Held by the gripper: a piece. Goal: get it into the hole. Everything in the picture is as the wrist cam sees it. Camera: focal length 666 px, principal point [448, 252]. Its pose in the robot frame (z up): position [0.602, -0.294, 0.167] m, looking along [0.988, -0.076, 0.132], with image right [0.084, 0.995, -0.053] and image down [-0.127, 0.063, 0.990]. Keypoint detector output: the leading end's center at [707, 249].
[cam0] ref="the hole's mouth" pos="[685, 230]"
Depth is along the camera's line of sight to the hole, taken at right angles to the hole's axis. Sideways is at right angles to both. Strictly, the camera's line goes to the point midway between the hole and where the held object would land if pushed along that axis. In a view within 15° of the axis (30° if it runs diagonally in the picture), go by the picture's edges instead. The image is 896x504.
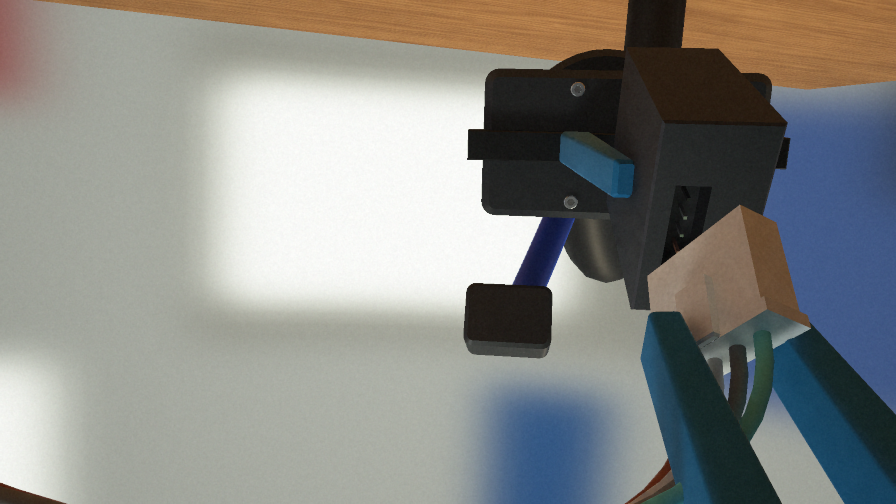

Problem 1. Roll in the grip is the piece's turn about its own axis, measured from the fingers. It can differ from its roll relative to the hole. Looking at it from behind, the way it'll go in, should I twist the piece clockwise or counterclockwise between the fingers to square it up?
counterclockwise
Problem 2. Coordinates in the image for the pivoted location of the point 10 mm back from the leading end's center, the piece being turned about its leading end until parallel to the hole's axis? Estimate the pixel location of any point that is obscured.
[724, 286]
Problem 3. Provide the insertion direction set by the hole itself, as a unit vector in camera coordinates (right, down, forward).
[0.10, -0.52, 0.85]
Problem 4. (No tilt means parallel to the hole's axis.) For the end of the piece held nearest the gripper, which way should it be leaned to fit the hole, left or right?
right
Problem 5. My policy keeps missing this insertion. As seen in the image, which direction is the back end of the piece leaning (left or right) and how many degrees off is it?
Left, 10 degrees
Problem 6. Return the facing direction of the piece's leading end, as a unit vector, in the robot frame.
[0.73, 0.02, -0.69]
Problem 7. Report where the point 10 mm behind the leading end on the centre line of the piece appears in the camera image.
[716, 303]
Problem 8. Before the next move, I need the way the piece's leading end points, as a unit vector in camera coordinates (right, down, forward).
[0.11, -0.77, 0.63]
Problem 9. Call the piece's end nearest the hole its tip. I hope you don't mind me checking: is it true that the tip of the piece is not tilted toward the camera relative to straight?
No
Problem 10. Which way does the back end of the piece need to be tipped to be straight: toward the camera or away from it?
The back end needs to be tipped toward the camera.
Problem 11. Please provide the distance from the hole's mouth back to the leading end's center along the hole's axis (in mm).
32.6
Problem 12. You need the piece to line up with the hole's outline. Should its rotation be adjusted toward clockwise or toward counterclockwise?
It should be adjusted toward counterclockwise.
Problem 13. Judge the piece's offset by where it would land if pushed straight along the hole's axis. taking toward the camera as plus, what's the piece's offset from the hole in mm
+15.9 mm
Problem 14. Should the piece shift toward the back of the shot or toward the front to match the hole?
Toward the back
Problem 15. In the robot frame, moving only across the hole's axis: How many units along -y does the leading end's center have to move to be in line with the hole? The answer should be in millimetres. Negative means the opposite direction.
-6.1
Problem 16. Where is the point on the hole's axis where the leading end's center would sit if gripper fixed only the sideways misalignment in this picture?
[725, 329]
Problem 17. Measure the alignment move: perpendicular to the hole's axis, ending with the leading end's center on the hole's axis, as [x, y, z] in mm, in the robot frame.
[6.1, 6.1, 13.6]
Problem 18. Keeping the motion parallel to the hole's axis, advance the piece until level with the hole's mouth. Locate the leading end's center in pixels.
[668, 161]
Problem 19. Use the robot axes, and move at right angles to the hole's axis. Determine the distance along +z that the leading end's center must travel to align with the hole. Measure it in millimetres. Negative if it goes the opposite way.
13.6
